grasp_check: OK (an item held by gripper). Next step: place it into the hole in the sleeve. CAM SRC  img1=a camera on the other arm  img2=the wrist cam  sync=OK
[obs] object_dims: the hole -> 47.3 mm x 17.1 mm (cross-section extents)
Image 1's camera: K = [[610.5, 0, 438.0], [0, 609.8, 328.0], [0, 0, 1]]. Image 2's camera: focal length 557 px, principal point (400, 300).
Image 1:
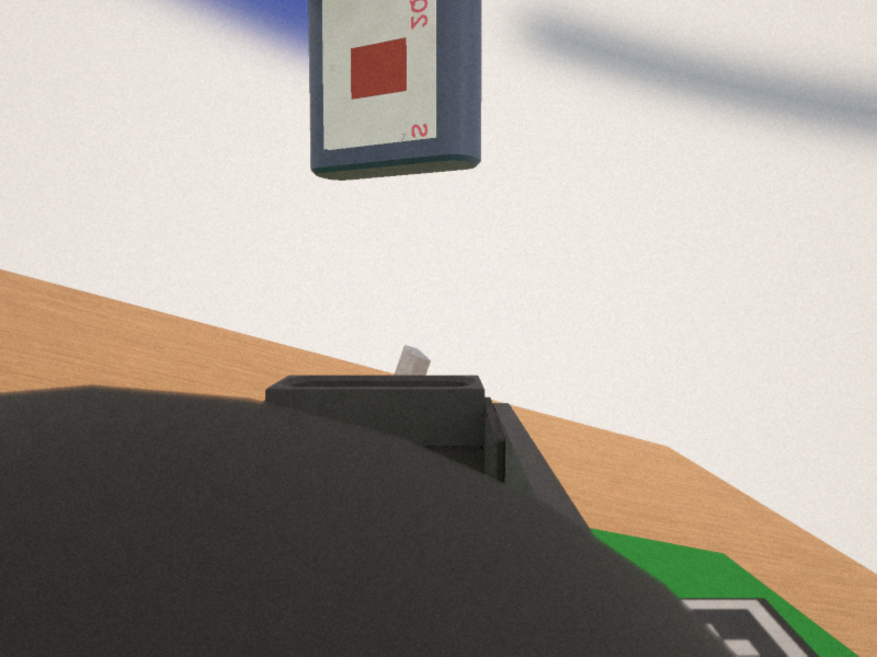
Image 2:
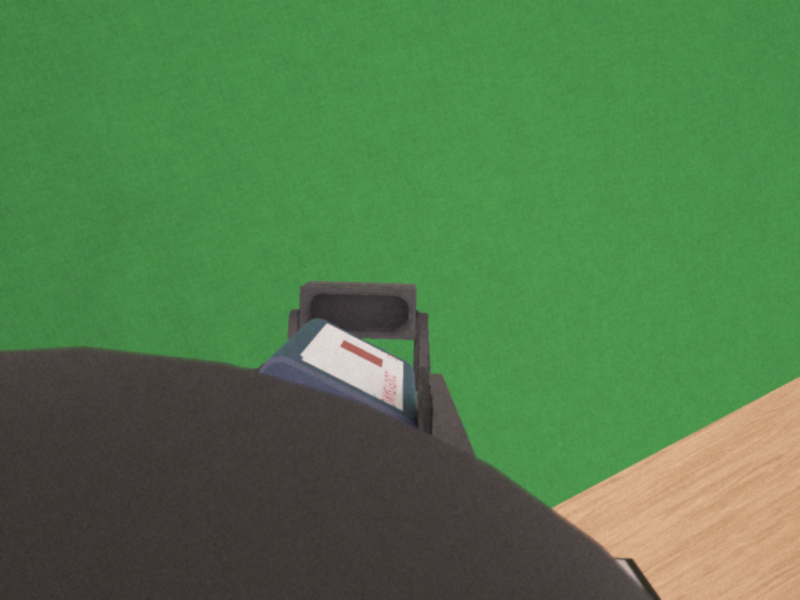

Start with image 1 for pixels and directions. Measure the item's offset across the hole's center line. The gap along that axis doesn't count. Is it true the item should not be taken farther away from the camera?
No

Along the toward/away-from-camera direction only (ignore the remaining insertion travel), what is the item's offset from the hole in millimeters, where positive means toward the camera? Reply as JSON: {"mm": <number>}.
{"mm": 8.4}

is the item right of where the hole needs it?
yes

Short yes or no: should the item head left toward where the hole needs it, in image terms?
Yes
